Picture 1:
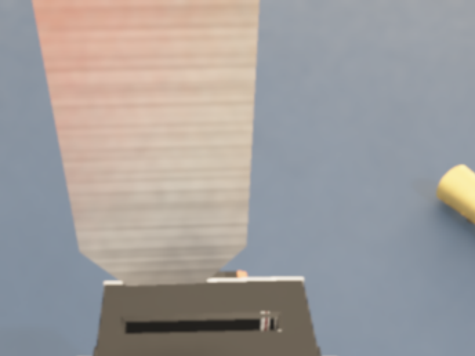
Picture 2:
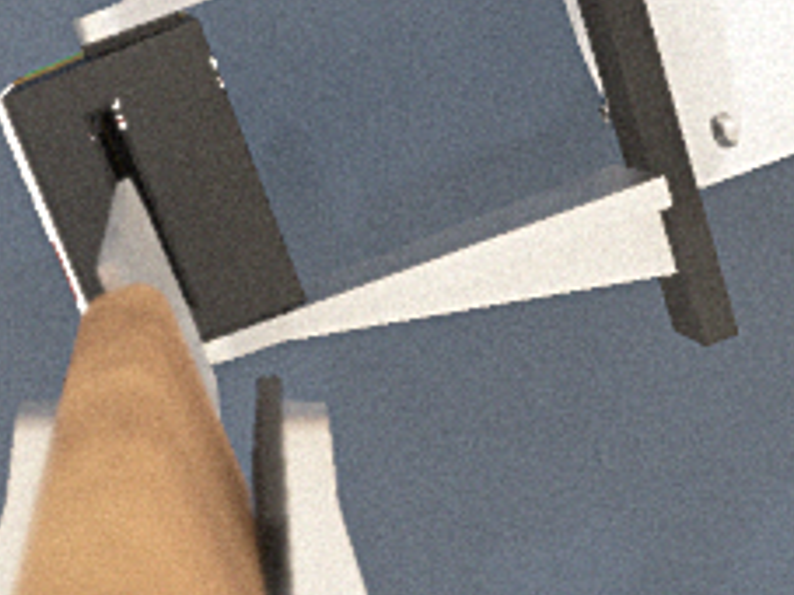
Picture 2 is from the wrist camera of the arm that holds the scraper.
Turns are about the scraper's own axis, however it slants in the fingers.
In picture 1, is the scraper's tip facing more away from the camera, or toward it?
Away

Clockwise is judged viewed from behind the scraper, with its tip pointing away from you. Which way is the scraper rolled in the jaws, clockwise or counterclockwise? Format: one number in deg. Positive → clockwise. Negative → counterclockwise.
-23
